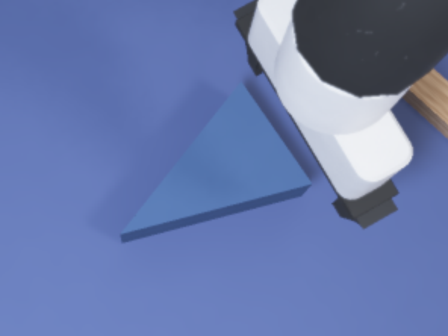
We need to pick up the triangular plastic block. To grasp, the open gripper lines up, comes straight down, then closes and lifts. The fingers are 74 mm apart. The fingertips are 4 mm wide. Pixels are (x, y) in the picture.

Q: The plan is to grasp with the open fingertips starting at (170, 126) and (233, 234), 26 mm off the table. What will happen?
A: It's held firmly, and lifts cleanly.
